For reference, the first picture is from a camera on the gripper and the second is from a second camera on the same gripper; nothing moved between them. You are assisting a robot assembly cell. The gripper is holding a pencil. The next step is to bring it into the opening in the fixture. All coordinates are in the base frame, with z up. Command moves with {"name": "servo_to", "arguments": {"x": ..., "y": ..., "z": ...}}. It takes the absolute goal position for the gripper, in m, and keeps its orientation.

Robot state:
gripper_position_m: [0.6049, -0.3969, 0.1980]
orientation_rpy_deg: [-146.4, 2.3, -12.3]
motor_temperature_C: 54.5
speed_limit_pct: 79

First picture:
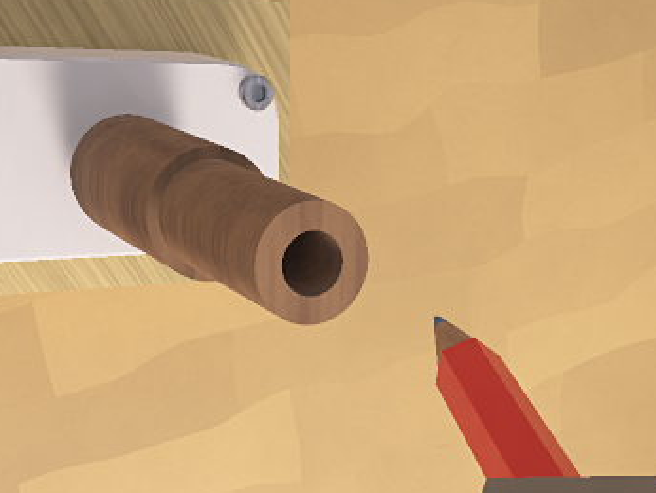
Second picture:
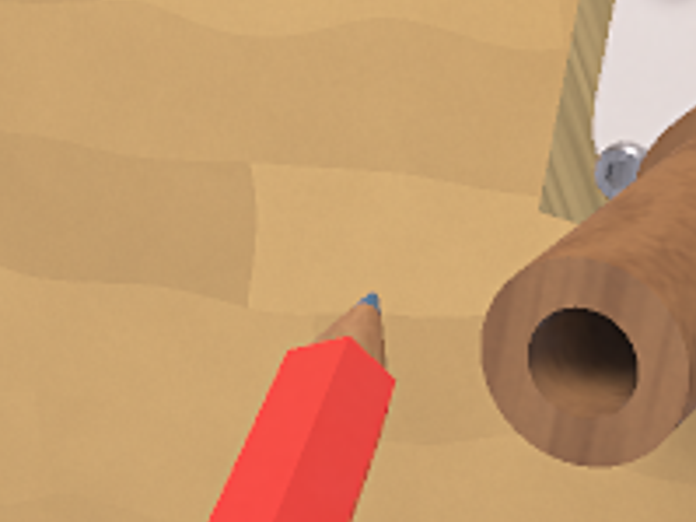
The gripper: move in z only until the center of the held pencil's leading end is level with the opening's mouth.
{"name": "servo_to", "arguments": {"x": 0.6049, "y": -0.3969, "z": 0.1856}}
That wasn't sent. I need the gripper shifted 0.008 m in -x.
{"name": "servo_to", "arguments": {"x": 0.5969, "y": -0.3969, "z": 0.1980}}
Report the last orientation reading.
[-146.4, 2.3, -12.3]
